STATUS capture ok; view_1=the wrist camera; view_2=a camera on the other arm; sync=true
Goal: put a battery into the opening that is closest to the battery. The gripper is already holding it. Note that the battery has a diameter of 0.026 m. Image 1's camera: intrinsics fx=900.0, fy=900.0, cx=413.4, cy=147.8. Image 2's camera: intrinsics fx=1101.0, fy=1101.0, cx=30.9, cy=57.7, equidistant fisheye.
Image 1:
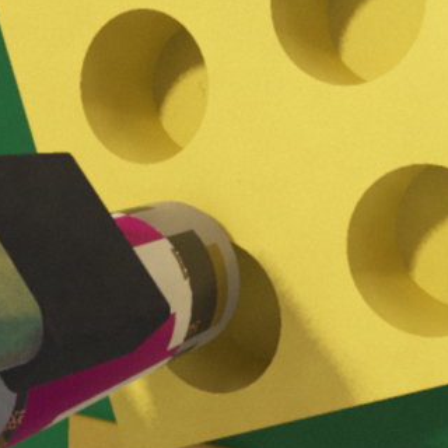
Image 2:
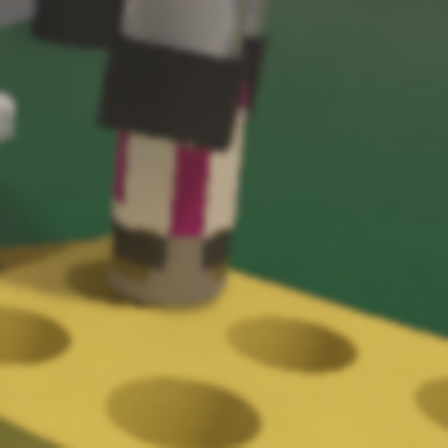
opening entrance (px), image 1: [211, 315]
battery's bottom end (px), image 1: [173, 274]
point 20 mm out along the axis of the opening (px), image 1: [137, 344]
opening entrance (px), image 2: [125, 283]
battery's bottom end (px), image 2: [167, 282]
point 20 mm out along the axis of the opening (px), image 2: [136, 197]
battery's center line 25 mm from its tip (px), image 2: [177, 173]
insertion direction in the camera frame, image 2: [-0.10, 0.98, 0.18]
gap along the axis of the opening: 2.2 mm
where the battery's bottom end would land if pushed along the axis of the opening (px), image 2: [166, 291]
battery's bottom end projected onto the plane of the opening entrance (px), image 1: [181, 272]
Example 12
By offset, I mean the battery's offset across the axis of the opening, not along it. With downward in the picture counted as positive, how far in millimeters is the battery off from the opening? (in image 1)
-8.7 mm
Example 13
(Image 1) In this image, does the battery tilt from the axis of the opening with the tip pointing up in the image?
yes
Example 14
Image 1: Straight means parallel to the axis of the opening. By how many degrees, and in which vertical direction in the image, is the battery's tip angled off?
2° up
